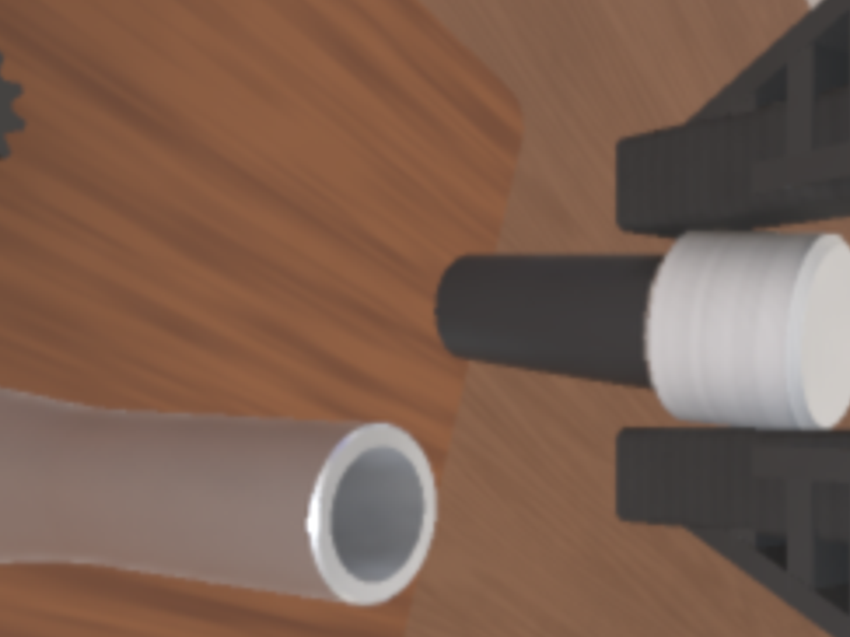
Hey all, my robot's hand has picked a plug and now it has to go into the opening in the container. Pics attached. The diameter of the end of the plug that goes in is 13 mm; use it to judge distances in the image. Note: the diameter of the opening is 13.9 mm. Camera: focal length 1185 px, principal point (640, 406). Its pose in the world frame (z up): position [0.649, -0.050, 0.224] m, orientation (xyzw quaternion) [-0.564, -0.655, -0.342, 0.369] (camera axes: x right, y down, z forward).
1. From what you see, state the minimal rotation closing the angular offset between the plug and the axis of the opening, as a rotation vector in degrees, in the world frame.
[1, -4, 0]

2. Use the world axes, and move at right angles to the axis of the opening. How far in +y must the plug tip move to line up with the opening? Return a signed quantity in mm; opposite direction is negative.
-6

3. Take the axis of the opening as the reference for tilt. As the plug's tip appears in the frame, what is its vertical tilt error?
Tip tilted up

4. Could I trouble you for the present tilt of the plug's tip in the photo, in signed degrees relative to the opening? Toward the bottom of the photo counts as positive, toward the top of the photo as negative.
-4°

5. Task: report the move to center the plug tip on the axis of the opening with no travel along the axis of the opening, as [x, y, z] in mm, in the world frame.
[22.6, -5.7, 0.0]

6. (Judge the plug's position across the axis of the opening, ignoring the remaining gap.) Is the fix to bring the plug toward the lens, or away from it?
Toward the lens, 8 mm.

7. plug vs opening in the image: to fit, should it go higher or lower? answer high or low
low

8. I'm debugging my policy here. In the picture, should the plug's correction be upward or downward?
Downward

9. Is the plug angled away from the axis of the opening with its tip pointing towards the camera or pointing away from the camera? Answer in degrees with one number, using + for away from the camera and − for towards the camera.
0

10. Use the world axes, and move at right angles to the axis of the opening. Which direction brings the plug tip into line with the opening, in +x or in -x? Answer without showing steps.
+x

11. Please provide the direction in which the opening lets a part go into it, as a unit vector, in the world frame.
[0.00, 0.00, -1.00]

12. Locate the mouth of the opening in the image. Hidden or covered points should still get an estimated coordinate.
(379, 514)

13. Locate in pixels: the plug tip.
(468, 307)

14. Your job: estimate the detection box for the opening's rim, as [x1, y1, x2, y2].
[330, 446, 424, 582]

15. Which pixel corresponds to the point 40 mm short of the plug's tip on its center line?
(823, 335)

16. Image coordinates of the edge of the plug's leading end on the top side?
(473, 254)

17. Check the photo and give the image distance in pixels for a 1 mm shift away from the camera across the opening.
6.7

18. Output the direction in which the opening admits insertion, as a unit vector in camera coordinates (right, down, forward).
[-0.87, -0.03, 0.49]

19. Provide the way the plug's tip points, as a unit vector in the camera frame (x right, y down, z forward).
[-0.87, -0.11, 0.49]

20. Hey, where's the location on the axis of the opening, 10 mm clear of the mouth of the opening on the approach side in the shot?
(457, 522)

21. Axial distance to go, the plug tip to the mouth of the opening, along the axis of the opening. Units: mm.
4 mm

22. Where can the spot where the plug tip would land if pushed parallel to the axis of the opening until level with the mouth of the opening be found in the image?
(439, 307)
